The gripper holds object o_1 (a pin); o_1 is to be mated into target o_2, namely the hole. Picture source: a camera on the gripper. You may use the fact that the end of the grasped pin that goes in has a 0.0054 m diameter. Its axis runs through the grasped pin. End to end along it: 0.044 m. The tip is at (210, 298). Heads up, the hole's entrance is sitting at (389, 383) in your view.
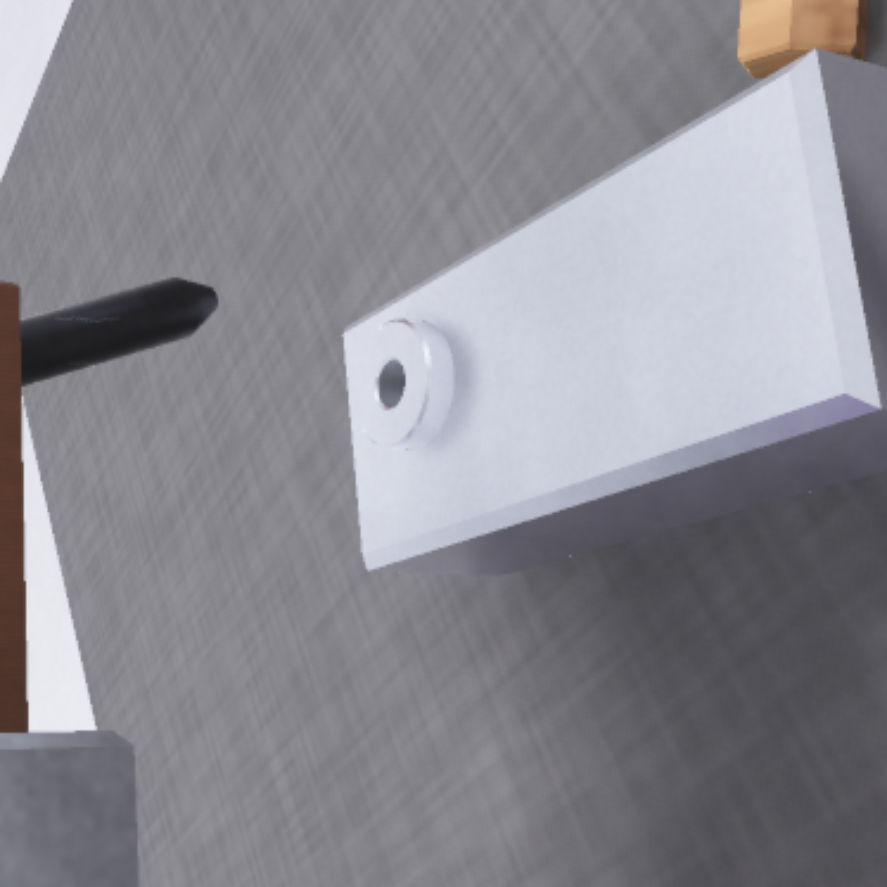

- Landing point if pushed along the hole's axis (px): (564, 344)
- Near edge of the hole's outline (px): (403, 385)

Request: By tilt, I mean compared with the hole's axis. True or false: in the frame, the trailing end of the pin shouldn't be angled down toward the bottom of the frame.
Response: True

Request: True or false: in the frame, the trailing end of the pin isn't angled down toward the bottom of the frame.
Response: False
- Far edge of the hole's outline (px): (375, 381)
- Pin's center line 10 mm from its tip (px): (115, 326)

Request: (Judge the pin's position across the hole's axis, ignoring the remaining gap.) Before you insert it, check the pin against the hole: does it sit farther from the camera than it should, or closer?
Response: Closer

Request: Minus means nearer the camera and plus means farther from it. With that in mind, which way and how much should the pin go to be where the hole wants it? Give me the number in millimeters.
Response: +30 mm
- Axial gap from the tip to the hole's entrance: 41 mm
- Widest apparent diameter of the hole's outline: 48 px
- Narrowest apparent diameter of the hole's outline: 28 px
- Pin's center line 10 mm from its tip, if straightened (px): (108, 285)

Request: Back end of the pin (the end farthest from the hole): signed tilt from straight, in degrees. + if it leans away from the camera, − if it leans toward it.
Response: -6°
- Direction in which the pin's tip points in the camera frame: [0.84, -0.29, 0.46]

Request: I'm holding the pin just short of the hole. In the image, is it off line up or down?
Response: up

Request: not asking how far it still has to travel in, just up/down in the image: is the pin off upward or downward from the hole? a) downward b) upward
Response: b
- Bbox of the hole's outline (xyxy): [375, 359, 403, 407]
